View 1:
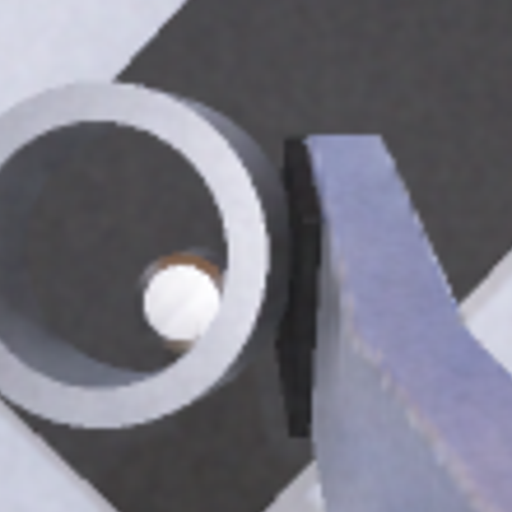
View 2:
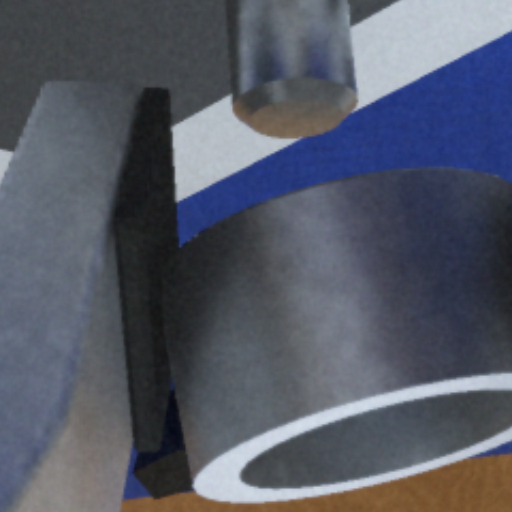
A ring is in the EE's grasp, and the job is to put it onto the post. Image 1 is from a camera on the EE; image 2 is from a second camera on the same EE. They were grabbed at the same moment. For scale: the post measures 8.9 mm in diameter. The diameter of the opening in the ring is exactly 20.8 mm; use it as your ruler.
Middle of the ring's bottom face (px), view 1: (141,250)
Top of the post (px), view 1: (181,303)
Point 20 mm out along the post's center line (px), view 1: (157,317)
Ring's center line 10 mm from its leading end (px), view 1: (110,253)
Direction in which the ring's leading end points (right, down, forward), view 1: [0.27, -0.02, 0.96]
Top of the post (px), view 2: (296,119)
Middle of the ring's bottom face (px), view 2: (343,246)
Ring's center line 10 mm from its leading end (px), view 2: (375,379)
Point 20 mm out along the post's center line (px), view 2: (320,396)
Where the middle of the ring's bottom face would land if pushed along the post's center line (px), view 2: (334,144)
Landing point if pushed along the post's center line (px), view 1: (152,247)
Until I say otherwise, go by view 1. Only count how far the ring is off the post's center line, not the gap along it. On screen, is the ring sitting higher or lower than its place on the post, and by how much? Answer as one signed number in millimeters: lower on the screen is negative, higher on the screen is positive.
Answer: +5.0 mm
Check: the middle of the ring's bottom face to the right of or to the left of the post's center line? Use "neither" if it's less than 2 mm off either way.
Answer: Left
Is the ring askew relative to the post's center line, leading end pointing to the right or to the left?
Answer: Right
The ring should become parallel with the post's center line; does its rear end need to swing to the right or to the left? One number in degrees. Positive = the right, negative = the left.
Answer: 7.5
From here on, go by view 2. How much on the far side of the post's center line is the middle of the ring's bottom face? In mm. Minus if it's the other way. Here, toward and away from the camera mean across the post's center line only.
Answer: 5.0
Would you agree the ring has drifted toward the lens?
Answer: No
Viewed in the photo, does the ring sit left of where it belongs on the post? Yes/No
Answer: No
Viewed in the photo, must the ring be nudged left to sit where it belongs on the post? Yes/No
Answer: Yes
